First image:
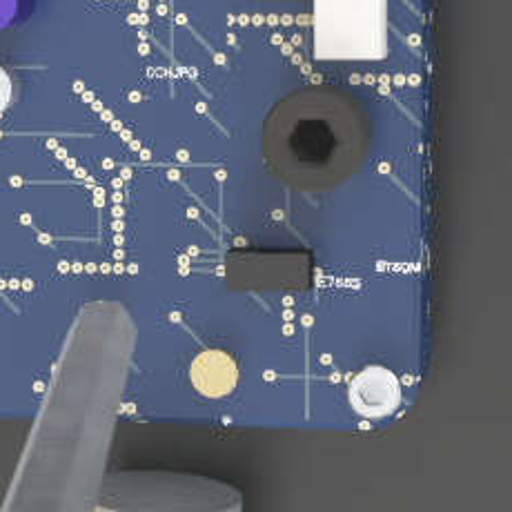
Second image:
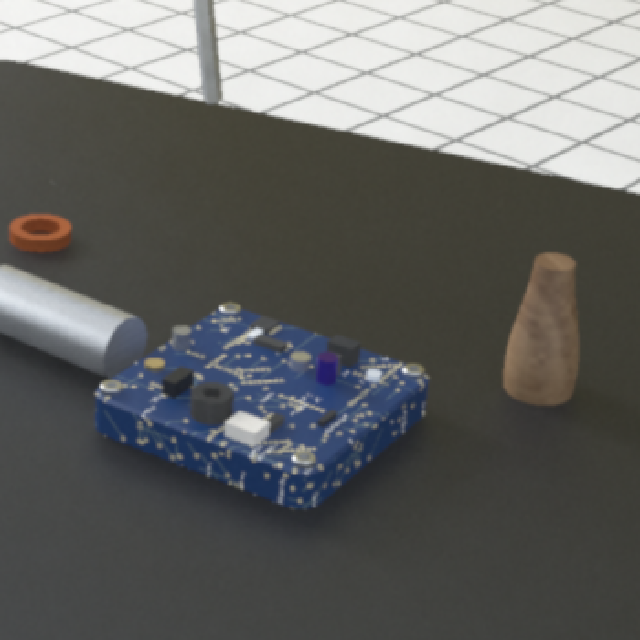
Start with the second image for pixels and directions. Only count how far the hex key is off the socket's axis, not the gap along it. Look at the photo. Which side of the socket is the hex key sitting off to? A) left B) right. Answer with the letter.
A

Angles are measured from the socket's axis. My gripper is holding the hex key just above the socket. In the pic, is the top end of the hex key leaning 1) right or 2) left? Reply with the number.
2

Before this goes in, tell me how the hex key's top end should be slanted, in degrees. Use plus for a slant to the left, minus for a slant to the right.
-8°

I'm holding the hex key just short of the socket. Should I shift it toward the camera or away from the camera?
I should shift it toward the camera.

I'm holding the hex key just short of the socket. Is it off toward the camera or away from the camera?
It's off away from the camera.

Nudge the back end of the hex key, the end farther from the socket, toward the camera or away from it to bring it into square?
Away from it
